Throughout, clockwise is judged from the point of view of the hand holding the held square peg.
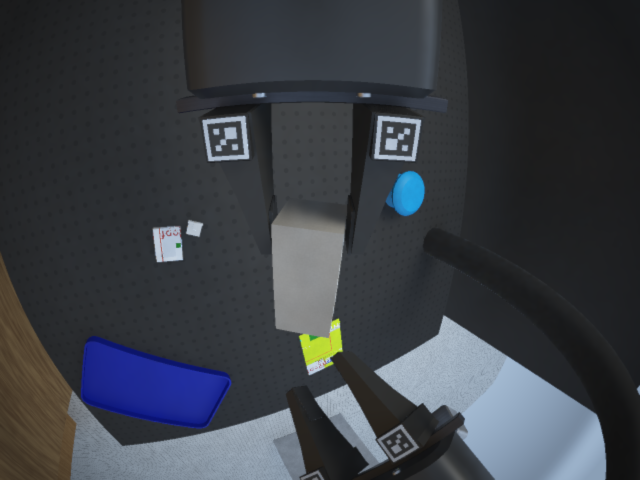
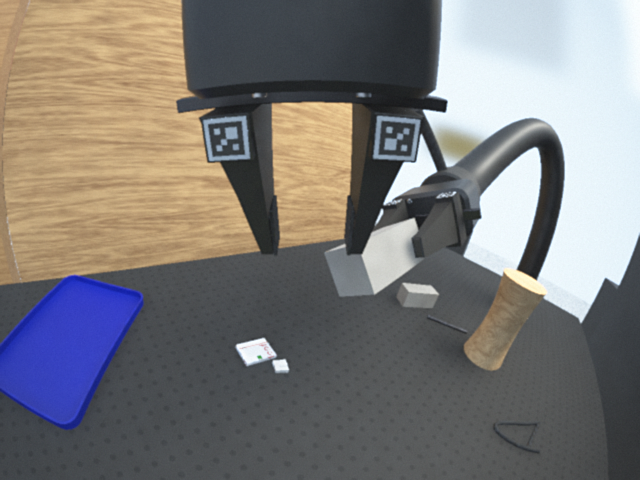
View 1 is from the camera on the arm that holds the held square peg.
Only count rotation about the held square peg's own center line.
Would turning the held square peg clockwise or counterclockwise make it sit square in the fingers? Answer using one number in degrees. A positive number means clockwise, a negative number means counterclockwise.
-10
